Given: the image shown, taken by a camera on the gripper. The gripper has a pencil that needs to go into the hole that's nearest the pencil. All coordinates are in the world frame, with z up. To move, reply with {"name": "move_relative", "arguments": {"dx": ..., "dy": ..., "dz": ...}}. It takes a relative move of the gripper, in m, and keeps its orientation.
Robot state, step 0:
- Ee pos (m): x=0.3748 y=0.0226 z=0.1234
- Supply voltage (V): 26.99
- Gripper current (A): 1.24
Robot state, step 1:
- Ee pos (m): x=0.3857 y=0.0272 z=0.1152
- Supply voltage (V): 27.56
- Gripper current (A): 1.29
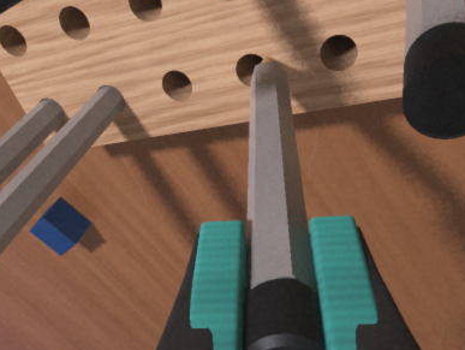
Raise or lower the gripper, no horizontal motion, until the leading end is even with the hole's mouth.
{"name": "move_relative", "arguments": {"dx": 0.0000, "dy": 0.0000, "dz": -0.0003}}
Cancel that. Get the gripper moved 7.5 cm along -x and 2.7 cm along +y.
{"name": "move_relative", "arguments": {"dx": -0.0750, "dy": 0.0270, "dz": 0.0000}}
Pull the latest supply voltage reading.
27.56 V
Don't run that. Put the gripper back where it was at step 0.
{"name": "move_relative", "arguments": {"dx": -0.0109, "dy": -0.0046, "dz": 0.0082}}
